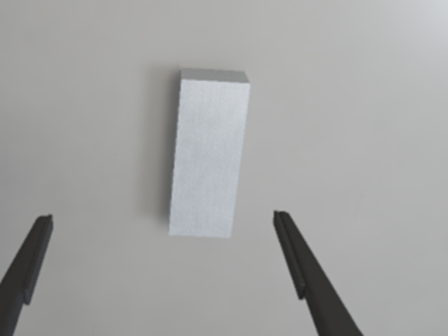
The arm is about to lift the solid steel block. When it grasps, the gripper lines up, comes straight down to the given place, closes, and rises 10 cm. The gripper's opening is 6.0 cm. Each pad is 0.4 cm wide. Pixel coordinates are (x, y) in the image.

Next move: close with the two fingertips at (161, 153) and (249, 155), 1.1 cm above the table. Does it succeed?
Yes
